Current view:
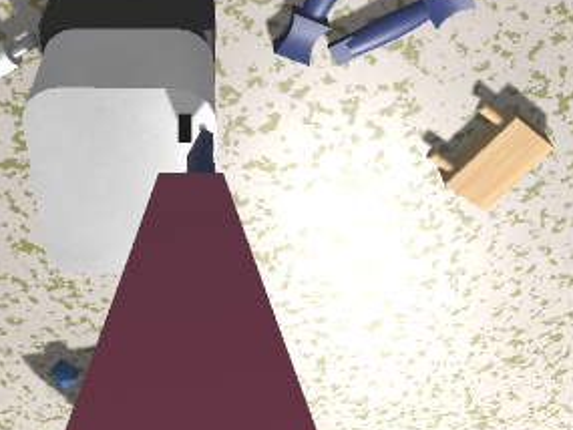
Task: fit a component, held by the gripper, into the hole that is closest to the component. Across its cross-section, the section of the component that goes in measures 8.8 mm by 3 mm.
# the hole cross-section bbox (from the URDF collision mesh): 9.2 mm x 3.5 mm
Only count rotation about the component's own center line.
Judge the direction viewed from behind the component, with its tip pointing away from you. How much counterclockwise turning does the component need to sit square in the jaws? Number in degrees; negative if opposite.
25
